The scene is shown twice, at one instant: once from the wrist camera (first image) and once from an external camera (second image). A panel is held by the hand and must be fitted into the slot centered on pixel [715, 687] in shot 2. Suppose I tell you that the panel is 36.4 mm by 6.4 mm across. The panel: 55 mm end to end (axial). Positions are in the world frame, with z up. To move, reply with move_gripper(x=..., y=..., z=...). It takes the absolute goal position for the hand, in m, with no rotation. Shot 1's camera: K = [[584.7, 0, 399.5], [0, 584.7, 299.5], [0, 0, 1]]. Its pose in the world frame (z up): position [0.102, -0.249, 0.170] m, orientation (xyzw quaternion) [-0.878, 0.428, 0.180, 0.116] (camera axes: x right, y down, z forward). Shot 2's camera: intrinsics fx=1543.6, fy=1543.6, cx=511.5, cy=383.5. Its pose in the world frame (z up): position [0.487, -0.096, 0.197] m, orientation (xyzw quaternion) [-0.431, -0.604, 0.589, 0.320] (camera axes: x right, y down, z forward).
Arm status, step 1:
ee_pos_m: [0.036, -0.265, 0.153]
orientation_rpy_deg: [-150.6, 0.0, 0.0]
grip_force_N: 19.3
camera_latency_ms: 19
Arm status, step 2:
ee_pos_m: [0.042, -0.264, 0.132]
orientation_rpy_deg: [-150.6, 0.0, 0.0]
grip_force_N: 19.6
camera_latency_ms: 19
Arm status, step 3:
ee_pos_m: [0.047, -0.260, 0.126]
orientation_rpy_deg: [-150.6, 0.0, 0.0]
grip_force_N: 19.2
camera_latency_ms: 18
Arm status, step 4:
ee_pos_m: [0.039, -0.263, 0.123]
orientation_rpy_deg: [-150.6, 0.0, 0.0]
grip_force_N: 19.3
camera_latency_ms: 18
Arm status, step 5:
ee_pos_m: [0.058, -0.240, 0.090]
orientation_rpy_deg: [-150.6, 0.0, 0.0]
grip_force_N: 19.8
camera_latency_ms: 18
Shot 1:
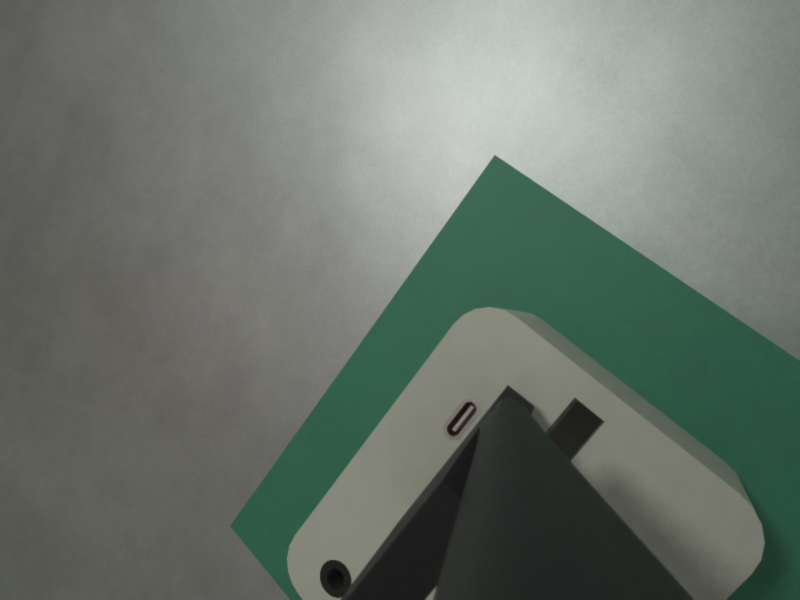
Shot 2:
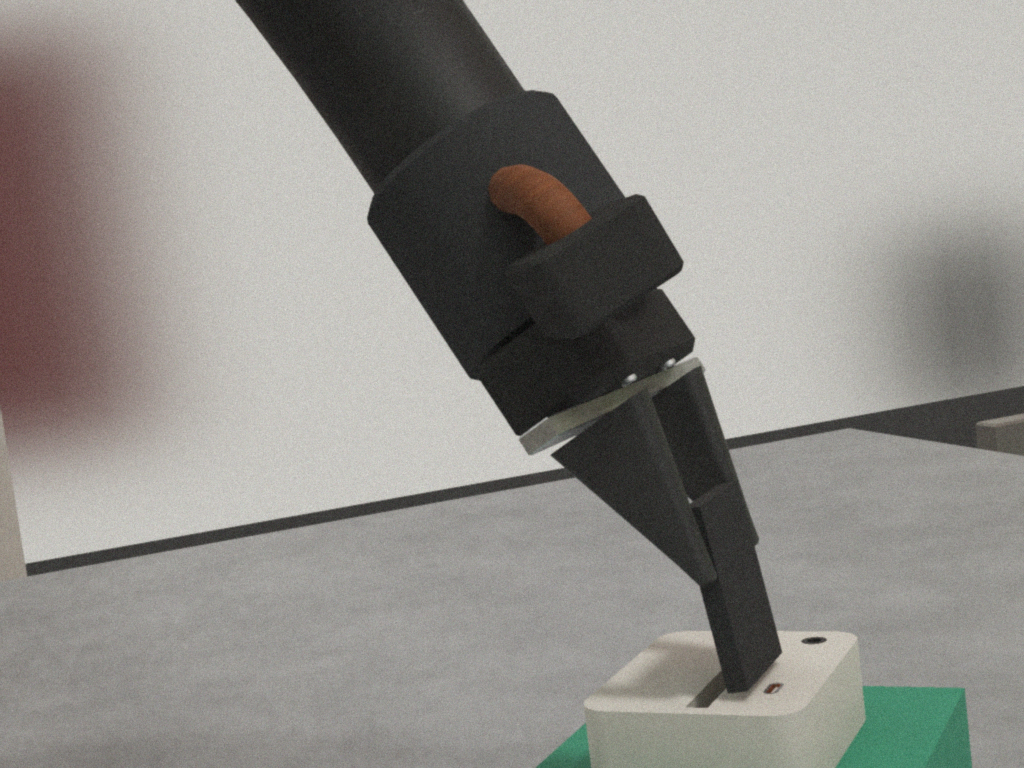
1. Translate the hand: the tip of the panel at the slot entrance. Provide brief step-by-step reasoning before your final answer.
Now at [0.058, -0.240, 0.090]
Move by [0.006, -0.011, -0.003]
x: 0.058 + 0.006 = 0.064
y: -0.240 - 0.011 = -0.251
z: 0.090 - 0.003 = 0.087
Answer: move_gripper(x=0.064, y=-0.251, z=0.087)

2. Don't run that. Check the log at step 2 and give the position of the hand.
[0.042, -0.264, 0.132]

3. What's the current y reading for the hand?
-0.240
